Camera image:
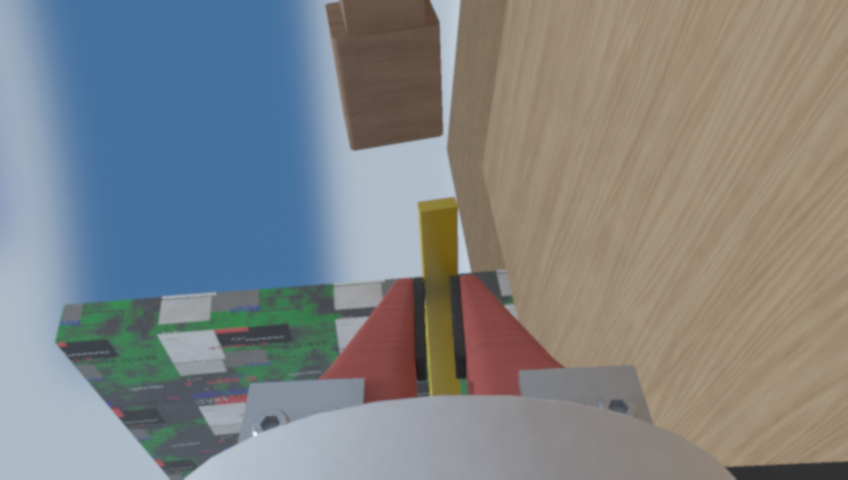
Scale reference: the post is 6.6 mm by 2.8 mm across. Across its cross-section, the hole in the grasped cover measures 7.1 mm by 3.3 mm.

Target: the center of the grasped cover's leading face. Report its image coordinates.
(392, 125)

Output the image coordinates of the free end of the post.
(437, 204)

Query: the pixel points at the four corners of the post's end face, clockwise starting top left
(417, 201), (454, 196), (458, 206), (419, 212)

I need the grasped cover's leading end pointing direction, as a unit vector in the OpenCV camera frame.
[0.05, 0.69, 0.73]

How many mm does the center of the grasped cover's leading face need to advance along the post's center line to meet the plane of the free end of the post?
18.4 mm

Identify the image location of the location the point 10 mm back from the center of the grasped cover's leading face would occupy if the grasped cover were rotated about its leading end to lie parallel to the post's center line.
(386, 63)

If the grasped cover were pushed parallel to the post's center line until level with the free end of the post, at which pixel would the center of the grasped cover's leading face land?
(400, 218)

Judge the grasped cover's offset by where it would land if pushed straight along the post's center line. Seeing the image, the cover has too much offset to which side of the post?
The left

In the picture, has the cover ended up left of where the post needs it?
Yes

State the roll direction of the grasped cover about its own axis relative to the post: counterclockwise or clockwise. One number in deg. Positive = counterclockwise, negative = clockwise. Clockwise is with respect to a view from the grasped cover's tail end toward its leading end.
2

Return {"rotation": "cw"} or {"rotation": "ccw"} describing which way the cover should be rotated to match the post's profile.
{"rotation": "cw"}

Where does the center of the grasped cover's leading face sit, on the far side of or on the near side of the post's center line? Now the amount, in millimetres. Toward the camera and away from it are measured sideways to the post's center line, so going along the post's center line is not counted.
3.1 mm to the near side

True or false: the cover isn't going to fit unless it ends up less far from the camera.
False

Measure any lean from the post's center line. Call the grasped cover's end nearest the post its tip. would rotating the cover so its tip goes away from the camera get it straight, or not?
no

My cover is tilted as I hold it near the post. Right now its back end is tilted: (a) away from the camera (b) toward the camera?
b

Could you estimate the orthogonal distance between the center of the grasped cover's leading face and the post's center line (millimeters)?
7.0
